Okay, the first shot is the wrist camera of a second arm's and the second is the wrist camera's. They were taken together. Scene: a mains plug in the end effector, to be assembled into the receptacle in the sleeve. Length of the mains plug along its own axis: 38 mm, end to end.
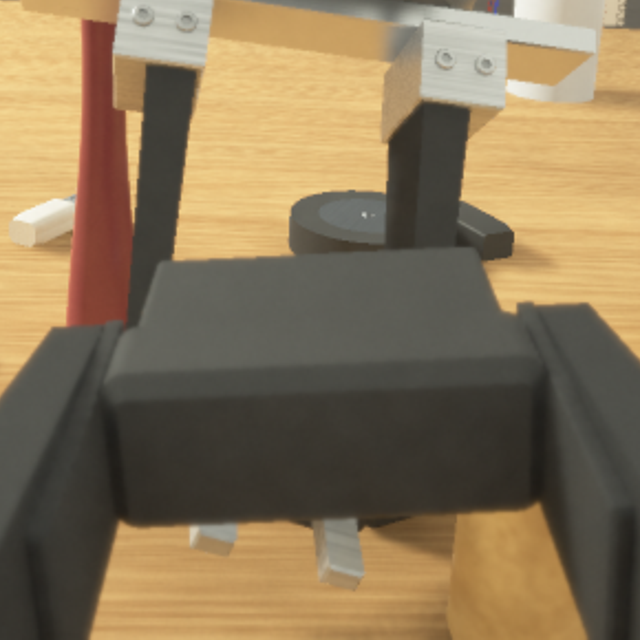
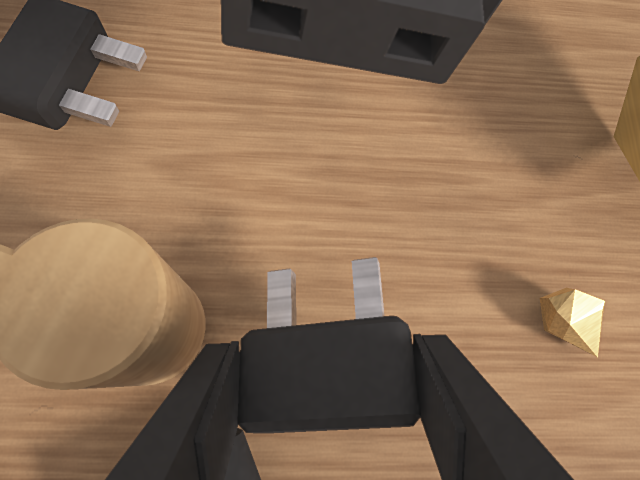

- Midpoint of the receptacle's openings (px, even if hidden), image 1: (319, 306)
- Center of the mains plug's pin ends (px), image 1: (278, 563)
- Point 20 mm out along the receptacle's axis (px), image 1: (316, 240)
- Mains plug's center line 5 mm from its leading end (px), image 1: (277, 538)
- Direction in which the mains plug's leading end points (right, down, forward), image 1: [0.08, 0.38, -0.92]
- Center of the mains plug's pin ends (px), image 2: (322, 266)
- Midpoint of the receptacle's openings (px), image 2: (347, 34)
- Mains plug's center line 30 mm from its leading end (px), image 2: (327, 389)
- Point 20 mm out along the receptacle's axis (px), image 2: (343, 148)
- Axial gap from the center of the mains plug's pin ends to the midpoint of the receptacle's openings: 20.7 mm
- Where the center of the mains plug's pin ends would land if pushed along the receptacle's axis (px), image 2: (326, 192)
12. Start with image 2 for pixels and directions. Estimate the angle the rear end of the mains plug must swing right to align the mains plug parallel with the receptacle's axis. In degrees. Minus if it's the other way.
-5
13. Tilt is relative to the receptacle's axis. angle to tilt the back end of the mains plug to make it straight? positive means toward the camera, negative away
-5°
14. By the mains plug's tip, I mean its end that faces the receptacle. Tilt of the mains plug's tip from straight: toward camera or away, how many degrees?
Away, 5°
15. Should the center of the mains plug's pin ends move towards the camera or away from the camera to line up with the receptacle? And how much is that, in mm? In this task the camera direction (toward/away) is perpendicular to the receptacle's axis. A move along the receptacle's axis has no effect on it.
Towards, 55.4 mm
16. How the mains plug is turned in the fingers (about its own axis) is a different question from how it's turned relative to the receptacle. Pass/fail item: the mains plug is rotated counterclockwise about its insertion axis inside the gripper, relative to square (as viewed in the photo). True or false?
True
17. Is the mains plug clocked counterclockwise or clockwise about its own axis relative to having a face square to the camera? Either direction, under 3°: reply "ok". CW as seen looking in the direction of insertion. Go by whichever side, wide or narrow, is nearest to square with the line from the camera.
Counterclockwise
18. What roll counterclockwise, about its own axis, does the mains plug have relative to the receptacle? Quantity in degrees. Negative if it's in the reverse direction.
+26
